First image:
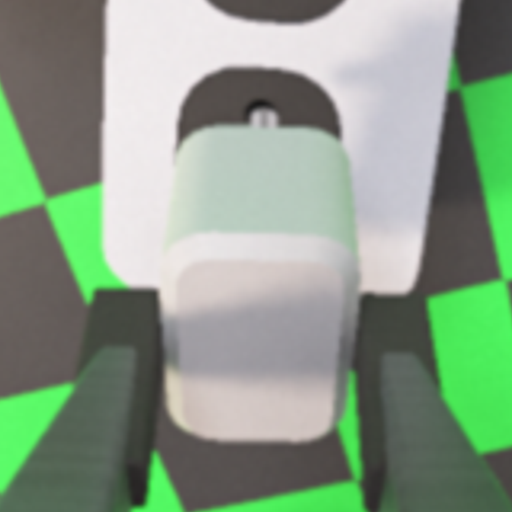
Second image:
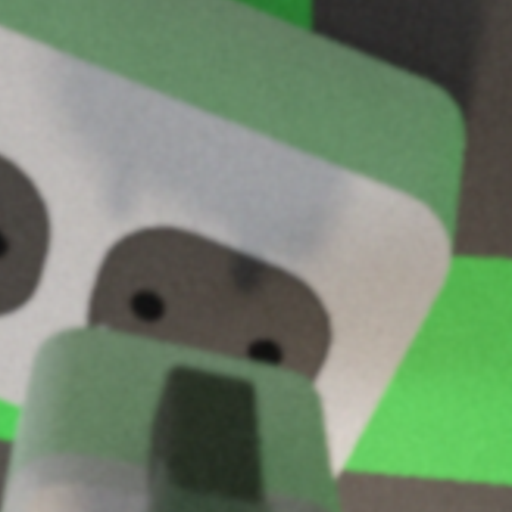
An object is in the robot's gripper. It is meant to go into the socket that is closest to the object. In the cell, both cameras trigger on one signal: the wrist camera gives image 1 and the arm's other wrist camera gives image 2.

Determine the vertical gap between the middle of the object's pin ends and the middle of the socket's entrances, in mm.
11 mm

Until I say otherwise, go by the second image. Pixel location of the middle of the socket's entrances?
[206, 330]

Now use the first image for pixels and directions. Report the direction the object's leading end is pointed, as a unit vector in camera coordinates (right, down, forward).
[-0.01, -0.65, 0.76]

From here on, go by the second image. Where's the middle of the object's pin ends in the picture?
[169, 351]

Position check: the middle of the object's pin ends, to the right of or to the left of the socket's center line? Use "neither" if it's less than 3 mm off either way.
left

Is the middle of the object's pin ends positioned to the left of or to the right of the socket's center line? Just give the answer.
left

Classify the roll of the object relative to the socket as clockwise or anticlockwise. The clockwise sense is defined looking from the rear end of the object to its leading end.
anticlockwise

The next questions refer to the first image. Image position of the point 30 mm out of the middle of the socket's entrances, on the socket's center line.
[245, 235]

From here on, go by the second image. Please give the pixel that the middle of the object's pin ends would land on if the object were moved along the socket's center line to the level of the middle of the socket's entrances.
[186, 313]

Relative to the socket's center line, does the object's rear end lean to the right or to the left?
right

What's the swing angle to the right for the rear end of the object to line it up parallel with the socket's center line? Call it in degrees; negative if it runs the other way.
-12.6

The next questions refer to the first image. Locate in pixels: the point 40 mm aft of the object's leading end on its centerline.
[259, 332]

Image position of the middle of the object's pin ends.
[262, 167]

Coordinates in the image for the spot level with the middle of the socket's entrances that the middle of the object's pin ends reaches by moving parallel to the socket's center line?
[265, 146]

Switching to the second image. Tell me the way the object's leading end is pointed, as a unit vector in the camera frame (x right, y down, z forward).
[-0.01, -0.65, 0.76]

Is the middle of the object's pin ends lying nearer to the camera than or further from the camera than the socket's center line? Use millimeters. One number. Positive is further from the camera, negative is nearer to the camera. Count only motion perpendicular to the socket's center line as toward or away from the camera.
-1

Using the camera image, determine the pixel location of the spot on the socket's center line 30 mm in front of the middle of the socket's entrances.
[158, 448]

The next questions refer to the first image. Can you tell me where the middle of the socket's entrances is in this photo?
[256, 164]
